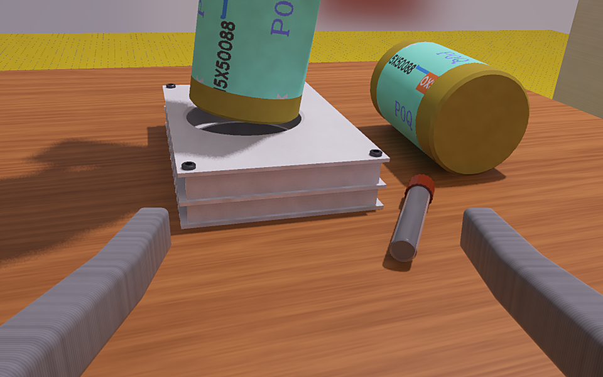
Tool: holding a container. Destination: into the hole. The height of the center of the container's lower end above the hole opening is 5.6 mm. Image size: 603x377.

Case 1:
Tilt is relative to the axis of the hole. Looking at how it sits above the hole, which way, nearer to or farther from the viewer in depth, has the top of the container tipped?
Away from the viewer
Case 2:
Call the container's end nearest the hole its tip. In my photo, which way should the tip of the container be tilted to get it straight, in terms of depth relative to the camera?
Away from the camera
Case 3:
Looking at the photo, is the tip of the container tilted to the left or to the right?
To the left.
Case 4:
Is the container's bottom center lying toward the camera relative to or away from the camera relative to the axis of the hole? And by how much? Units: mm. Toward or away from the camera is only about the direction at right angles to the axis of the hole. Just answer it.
Toward, 3 mm
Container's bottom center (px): (244, 106)
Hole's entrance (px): (244, 114)
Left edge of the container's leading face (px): (192, 98)
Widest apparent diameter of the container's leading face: 104 px
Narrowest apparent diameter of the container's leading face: 28 px
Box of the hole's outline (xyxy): [186, 98, 301, 134]
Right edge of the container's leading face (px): (294, 114)
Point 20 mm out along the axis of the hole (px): (244, 82)
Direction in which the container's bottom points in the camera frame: [-0.19, 0.90, 0.39]
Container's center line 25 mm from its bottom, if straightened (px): (244, 65)
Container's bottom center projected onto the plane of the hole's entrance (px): (244, 115)
